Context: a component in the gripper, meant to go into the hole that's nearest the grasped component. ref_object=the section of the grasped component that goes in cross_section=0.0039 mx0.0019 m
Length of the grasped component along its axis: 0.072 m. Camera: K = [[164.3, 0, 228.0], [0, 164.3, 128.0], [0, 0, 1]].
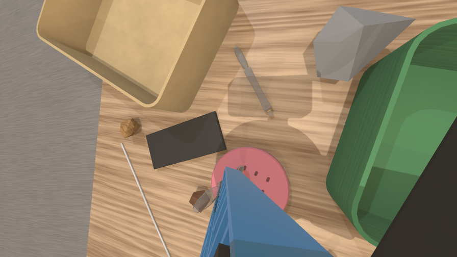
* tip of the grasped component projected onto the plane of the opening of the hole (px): [243, 166]
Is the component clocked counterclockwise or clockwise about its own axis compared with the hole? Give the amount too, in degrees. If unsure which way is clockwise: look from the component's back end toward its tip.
Hard to tell from this view: probably between 4.0 deg clockwise and 50.0 deg counterclockwise. I'd look again from closer, or from another side.
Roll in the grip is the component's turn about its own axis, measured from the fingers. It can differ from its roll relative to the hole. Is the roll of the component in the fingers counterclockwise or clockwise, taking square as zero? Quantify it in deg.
Hard to tell from this view: probably between 23.0 deg clockwise and 31.0 deg counterclockwise. I'd look again from closer, or from another side.
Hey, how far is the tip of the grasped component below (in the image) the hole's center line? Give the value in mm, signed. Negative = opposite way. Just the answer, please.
-0.9
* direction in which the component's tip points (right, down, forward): [0.39, -0.06, 0.92]
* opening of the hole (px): [244, 168]
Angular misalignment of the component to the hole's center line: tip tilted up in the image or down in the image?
up
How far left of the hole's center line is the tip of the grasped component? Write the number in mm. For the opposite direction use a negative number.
1.0
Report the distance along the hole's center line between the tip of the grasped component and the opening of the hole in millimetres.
Hard to tell at this size: probably 0 to 7 mm. A closer look would settle it.
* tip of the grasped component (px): [242, 167]
